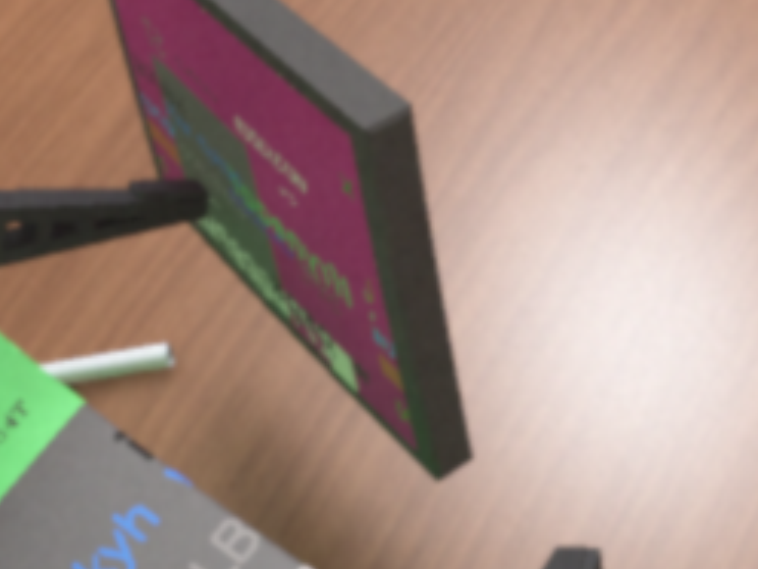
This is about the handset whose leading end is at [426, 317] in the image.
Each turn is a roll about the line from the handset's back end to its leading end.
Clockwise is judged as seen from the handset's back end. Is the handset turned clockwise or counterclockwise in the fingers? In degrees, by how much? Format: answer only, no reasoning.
31° clockwise

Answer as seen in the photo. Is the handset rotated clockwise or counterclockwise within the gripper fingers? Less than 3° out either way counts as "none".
counterclockwise
